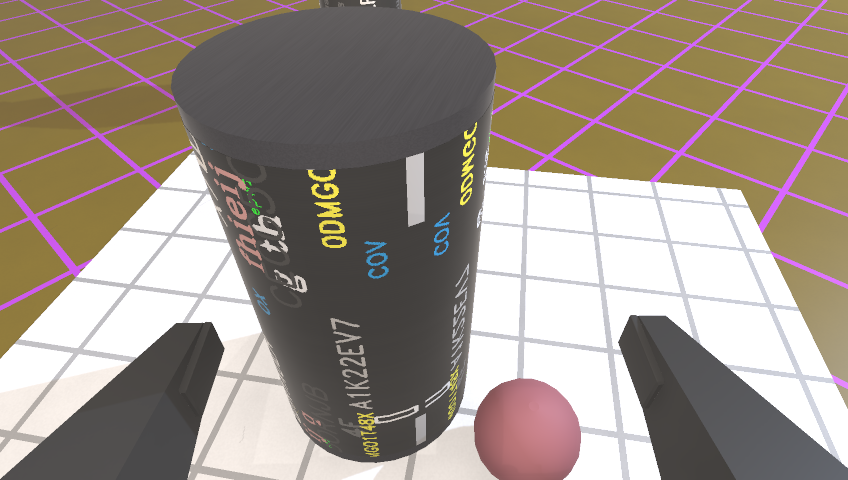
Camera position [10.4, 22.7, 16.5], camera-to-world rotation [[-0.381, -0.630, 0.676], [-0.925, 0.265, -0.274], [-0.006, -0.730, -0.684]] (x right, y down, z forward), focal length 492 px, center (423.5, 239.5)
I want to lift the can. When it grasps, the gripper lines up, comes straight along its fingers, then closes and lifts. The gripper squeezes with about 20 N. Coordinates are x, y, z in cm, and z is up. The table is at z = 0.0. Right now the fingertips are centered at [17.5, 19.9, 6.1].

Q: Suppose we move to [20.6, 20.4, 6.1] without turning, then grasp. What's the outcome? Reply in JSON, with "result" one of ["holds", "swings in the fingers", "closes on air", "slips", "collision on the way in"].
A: {"result": "holds"}

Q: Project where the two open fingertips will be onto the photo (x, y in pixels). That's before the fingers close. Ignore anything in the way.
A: [190, 261] and [540, 255]

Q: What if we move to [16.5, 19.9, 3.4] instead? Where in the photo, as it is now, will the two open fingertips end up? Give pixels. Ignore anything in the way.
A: [250, 419] and [619, 412]

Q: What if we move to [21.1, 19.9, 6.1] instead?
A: [207, 246] and [547, 241]

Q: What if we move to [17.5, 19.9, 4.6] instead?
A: [233, 368] and [606, 362]

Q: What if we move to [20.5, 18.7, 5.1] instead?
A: [258, 269] and [584, 264]
